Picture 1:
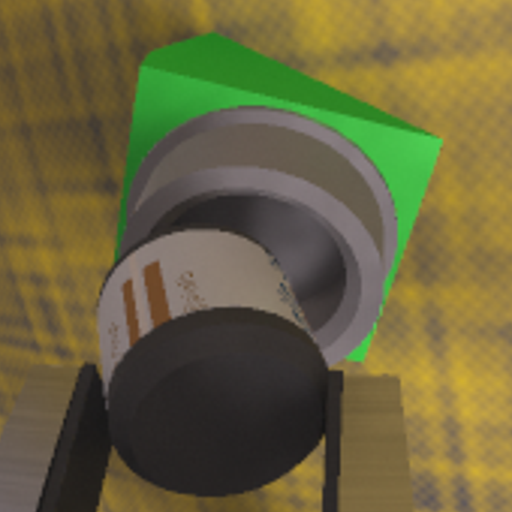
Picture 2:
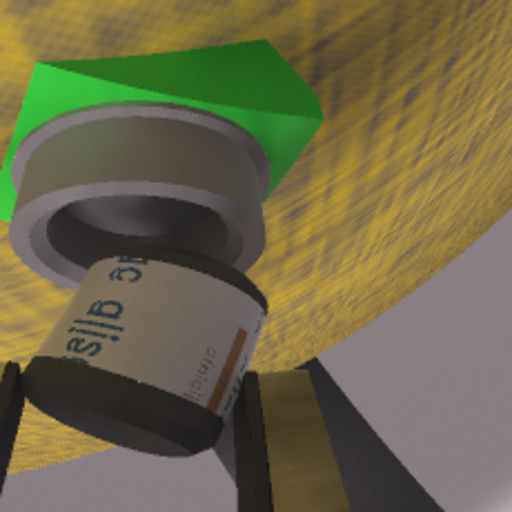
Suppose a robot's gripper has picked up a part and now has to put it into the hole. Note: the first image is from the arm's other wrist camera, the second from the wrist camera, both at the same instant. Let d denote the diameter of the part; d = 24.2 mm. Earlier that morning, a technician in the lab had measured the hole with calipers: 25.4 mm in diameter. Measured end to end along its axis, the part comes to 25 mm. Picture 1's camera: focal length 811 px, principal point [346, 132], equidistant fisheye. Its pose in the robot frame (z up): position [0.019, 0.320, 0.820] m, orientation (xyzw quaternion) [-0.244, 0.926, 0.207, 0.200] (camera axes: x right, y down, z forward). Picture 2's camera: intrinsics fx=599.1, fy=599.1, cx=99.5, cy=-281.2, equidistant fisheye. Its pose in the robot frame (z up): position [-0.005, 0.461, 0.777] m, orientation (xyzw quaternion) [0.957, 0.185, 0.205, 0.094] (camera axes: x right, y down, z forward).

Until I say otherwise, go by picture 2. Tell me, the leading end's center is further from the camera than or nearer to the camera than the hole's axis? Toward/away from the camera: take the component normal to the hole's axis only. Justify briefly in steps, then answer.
Picture 2: leading end at [184, 281], hole at [136, 250]
Picture 1: leading end at [191, 299], hole at [249, 284]
Let g be the gap along the axis, d the offset away from picture 2's camera, and s the offset to the right in picture 2
s ≈ 6.6 mm
In picture 2 it looks 4.5 mm out along the axis: 0.86 g + 0.51 d - 0.02 s = 4.5
In picture 1 it looks 3.5 mm out along the axis: 0.62 g - 0.75 d + 0.23 s = 3.5
Solving: g = 4.7 mm, d = 1.2 mm
Final answer: Further
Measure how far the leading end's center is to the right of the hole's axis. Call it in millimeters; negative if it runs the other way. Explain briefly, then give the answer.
Leading end at [184, 281], hole at [136, 250]
Gap along the axis ≈ 4.7 mm
Pushed straight in, it lands at [184, 254]
Its miss has a component of 48.5 px to the right
Scale that way ≈ 7.31 px/mm
Offset = 48.5 / 7.31 = 6.6 mm
Final answer: 6.6
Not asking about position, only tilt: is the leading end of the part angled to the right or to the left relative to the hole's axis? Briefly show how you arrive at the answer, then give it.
Leading end at [184, 281]
20 mm back along its center line: [123, 400]
If it were straight, that would be at [182, 407]
The difference has a component of 59.3 px to the left
At about 8.84 px/mm, that's 59.3 / 8.84 = 6.7 mm
Its rear end leans asin(6.7 / 20) = 20° that way, so its leading end points to the right
Final answer: Right
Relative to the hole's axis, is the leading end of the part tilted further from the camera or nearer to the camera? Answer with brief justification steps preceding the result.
If it were straight, the part would be seen about 62° from end-on
It's seen about 65° from end-on
Its rear end leans 65 - 62 = 3° further from the camera, so its leading end points nearer to the camera
Final answer: Nearer
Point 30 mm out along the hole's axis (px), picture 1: [213, 458]
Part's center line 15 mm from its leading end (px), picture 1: [211, 372]
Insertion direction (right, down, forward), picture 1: [0.03, -0.44, 0.90]
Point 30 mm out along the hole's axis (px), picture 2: [119, 441]
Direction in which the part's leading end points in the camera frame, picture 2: [0.42, -0.19, 0.89]
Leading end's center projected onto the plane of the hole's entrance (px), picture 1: [198, 277]
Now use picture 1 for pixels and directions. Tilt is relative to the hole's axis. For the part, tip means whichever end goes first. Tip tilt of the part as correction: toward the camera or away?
As correction, the tip should be tilted 9° toward the camera.
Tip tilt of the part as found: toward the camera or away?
As found, the tip is tilted 9° away from the camera.
